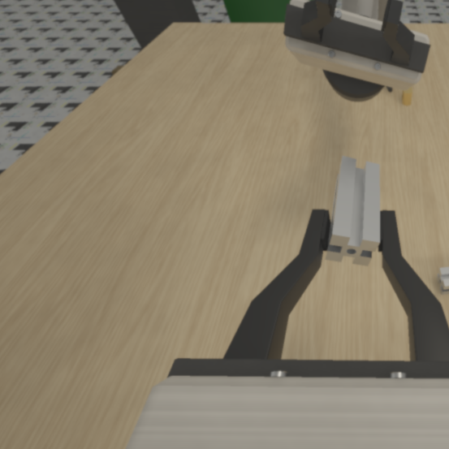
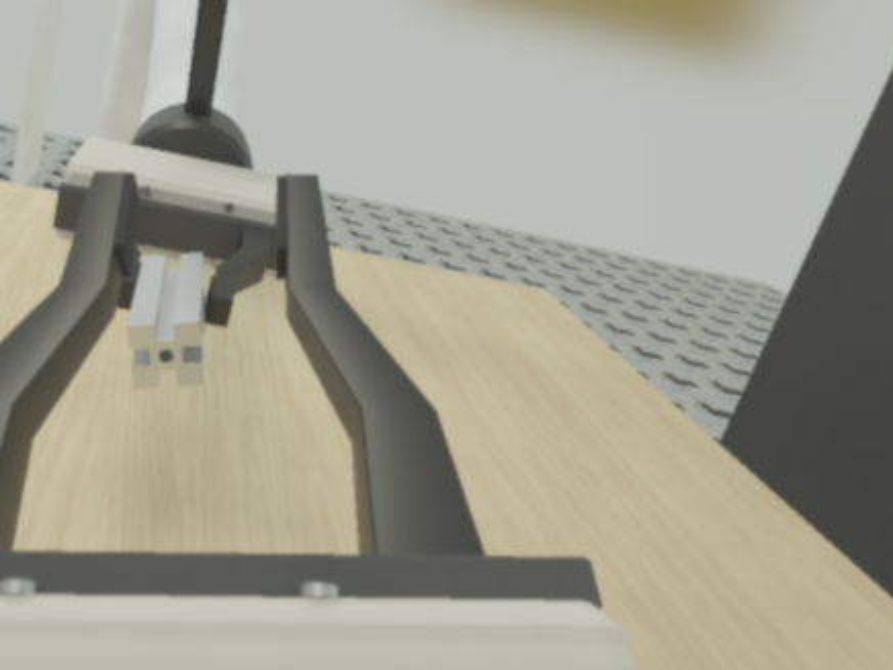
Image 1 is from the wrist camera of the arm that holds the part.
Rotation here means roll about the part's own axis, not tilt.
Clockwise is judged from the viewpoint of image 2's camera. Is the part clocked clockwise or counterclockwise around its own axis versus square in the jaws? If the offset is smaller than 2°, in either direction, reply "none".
Counterclockwise

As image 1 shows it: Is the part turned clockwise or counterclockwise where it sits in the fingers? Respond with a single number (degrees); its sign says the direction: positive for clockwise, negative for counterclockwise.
15

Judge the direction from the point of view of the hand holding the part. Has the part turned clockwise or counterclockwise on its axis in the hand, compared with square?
Clockwise

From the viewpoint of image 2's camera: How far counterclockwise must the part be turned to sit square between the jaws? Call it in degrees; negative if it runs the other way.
-15
